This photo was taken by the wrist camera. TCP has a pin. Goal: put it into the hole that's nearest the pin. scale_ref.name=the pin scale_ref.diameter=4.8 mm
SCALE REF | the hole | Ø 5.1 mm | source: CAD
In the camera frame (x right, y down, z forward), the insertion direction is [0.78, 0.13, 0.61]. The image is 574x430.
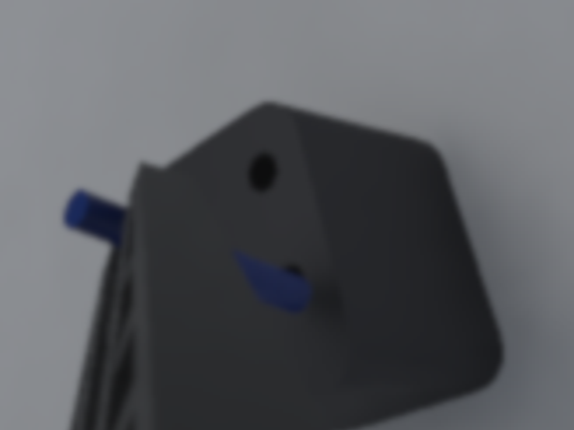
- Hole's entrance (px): [289, 283]
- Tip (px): [297, 295]
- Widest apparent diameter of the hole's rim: 37 px
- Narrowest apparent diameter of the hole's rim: 27 px
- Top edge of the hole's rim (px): [290, 265]
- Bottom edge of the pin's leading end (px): [293, 313]
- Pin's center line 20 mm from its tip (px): [182, 250]
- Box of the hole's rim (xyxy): [276, 265, 303, 302]
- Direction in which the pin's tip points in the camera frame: [0.79, 0.34, 0.52]
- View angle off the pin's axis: 48 degrees
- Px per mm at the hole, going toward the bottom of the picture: 7.2
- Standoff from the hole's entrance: 3.5 mm
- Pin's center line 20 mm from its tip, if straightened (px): [184, 286]
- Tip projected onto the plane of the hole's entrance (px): [314, 296]
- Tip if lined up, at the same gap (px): [272, 282]

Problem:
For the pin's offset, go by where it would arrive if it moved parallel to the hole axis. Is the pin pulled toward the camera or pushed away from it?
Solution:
pulled

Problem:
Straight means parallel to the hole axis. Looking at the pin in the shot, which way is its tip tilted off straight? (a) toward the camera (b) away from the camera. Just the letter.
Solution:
a

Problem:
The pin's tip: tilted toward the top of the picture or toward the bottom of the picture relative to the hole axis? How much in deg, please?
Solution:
12 degrees down

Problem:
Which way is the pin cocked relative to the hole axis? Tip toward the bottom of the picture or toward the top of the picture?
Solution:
Down

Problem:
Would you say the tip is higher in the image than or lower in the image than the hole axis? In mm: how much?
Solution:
1.5 mm lower

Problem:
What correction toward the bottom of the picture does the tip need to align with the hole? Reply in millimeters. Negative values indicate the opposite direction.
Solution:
-1.5
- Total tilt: 13 degrees
